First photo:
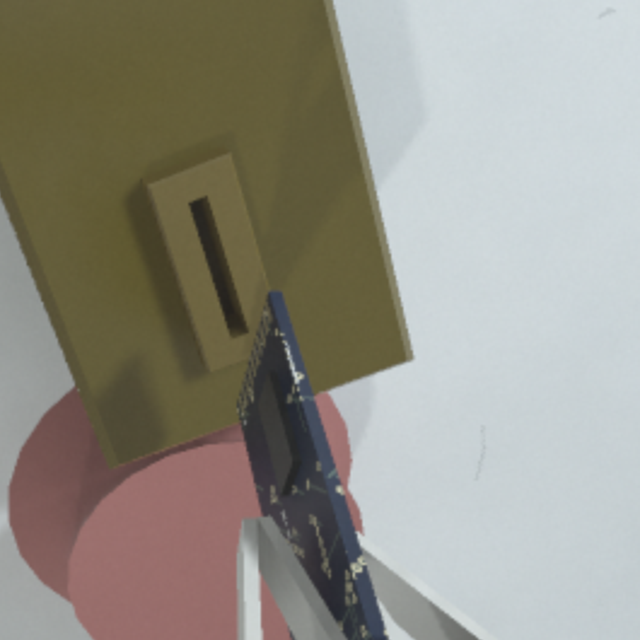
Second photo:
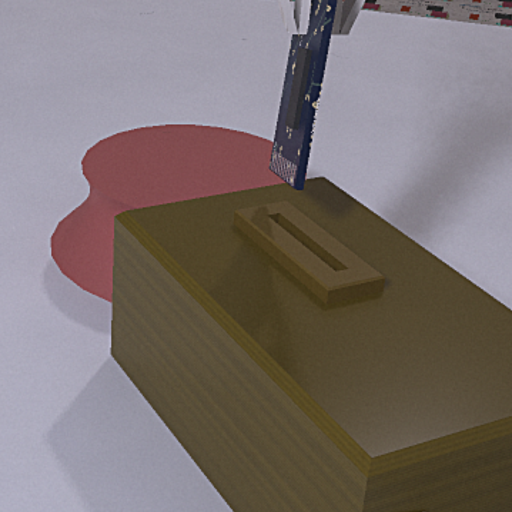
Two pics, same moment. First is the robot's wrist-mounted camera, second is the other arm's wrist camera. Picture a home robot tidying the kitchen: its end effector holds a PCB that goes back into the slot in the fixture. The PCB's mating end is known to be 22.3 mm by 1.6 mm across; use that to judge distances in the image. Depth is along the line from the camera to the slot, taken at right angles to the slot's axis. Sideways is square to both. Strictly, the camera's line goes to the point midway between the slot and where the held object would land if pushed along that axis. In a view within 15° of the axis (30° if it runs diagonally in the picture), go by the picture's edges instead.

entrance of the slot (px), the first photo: (219, 269)
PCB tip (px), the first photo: (257, 350)
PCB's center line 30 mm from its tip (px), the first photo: (307, 537)
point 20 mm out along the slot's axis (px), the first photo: (275, 341)
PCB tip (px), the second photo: (285, 179)
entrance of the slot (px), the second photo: (306, 240)
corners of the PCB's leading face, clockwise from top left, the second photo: (268, 169), (276, 170), (303, 190), (294, 189)
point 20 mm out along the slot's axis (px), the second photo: (317, 139)
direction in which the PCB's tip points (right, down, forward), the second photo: [-0.16, 0.97, 0.18]
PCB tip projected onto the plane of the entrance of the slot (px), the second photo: (281, 220)
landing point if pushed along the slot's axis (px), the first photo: (235, 320)

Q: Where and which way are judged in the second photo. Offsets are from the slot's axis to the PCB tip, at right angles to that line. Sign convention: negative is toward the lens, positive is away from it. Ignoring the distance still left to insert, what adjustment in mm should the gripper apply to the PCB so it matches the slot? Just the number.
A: -7

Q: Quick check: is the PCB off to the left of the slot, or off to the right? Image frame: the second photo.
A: It's off to the left.

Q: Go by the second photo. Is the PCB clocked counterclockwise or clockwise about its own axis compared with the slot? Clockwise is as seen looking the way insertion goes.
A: clockwise

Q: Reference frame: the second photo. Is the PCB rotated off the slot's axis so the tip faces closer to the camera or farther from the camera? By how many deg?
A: closer, 17 degrees

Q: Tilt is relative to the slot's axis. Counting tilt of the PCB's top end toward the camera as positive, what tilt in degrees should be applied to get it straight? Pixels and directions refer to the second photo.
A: 17°

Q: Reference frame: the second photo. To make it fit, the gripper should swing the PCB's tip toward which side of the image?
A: Right

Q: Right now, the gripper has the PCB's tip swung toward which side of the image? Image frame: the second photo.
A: Left

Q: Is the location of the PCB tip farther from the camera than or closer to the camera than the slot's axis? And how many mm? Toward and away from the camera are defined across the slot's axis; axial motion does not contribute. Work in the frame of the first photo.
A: farther, 8 mm

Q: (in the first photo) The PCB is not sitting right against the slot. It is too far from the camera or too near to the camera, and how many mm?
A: Too far from the camera, by 8 mm.

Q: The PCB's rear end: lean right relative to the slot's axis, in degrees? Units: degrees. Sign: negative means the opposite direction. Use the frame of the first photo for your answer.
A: -15

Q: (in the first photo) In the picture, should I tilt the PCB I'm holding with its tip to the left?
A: Yes
